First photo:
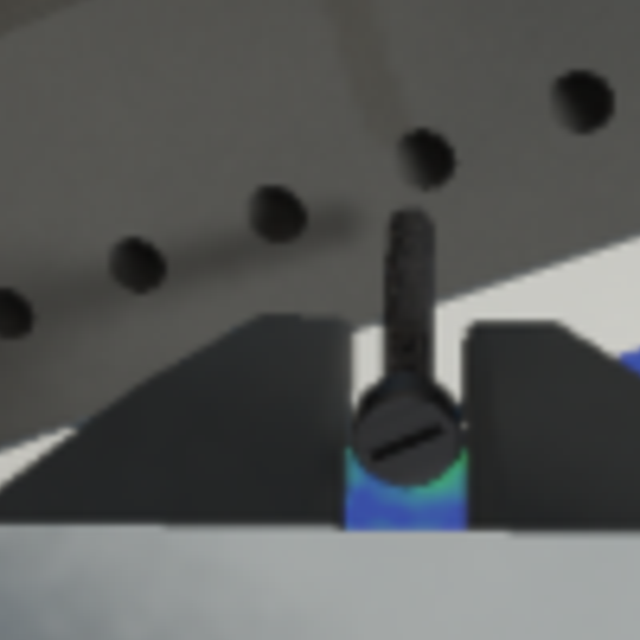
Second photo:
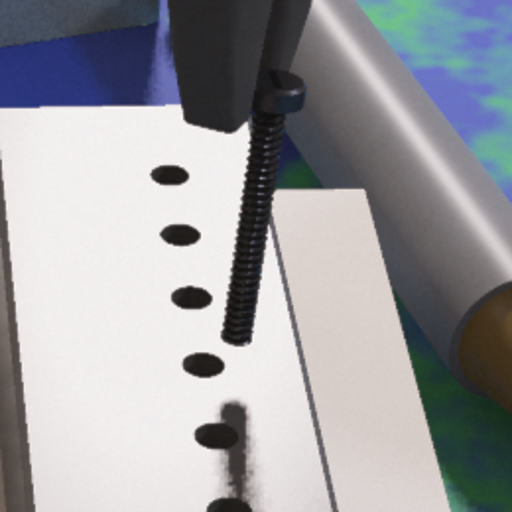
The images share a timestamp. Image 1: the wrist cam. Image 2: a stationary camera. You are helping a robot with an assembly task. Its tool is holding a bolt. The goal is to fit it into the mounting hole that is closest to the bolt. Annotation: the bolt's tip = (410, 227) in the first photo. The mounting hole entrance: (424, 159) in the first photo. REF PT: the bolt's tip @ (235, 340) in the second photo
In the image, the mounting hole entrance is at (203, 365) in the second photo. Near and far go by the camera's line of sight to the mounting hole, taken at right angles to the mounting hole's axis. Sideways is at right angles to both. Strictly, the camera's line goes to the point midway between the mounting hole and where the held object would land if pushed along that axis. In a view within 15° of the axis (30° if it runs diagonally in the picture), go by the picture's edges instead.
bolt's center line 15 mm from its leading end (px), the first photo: (408, 343)
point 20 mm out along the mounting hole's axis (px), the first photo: (352, 297)
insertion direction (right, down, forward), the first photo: [0.18, -0.51, 0.84]
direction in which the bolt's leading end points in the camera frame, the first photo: [-0.01, -0.54, 0.84]
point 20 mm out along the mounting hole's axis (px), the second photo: (215, 182)
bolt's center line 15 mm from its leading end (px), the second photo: (258, 188)
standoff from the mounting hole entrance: 3.7 mm
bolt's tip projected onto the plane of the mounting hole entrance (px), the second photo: (233, 373)
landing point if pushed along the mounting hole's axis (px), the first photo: (422, 204)
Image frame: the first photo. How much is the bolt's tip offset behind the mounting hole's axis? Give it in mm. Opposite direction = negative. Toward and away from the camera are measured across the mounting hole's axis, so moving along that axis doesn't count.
2.7
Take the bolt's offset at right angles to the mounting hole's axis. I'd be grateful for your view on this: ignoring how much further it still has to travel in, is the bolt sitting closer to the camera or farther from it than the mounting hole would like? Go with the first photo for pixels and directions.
farther
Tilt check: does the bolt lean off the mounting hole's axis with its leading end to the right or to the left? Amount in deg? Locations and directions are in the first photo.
10° left
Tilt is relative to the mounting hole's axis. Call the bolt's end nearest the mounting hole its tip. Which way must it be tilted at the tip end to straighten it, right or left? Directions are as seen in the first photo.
right
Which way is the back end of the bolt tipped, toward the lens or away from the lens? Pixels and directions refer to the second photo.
Away from the lens
